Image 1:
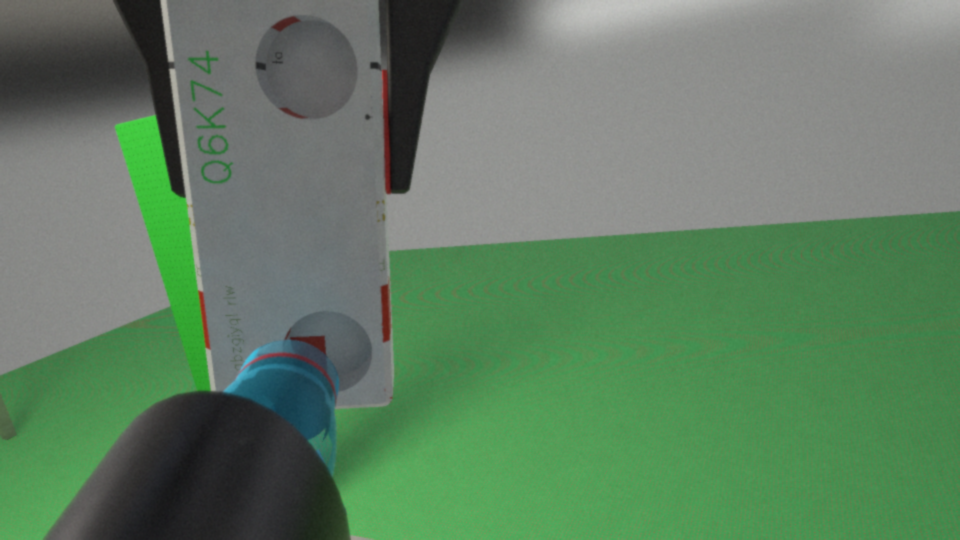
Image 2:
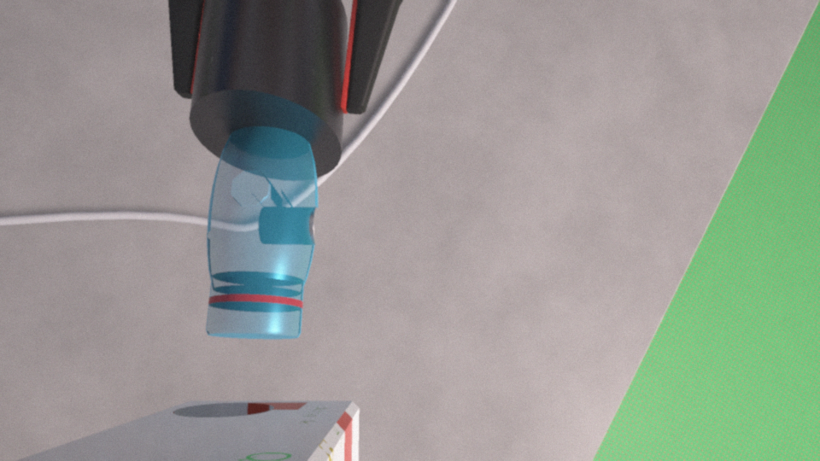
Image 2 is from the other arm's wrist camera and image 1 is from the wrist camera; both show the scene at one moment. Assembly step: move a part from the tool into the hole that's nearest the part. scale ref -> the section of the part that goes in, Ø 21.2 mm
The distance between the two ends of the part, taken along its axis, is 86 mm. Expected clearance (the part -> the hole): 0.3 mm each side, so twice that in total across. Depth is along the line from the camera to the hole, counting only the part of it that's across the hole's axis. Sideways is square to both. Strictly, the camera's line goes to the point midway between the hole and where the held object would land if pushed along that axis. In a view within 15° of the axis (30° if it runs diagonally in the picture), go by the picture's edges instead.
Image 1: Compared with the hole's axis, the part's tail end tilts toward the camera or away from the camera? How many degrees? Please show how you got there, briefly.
Tip at (290, 381)
30 mm back along its center line: (258, 469)
If it were straight, that would be at (259, 456)
The difference has a component of 13.0 px away from the camera
At about 5.1 px/mm, that's 13.0 / 5.1 = 2.5 mm
Its tail end leans asin(2.5 / 30) = 5° that way, so its tip points toward the camera
Answer: away, 5°
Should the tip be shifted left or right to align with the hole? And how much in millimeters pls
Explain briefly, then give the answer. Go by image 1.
Tip at (290, 381), hole at (327, 352)
Gap along the axis ≈ 16.3 mm
Pushed straight in, it lands at (303, 352)
Its miss has a component of 23.3 px left
Scale that way ≈ 4.16 px/mm
Offset = 23.3 / 4.16 = 5.6 mm
Answer: right, 5.6 mm
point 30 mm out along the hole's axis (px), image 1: (308, 411)
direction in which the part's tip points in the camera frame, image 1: [-0.09, -0.35, 0.93]
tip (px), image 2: (253, 336)
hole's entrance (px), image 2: (225, 409)
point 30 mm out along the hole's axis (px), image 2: (232, 277)
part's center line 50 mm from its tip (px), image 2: (271, 137)
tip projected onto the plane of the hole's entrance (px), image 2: (250, 409)
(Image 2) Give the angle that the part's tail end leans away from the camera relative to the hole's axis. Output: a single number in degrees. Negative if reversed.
5
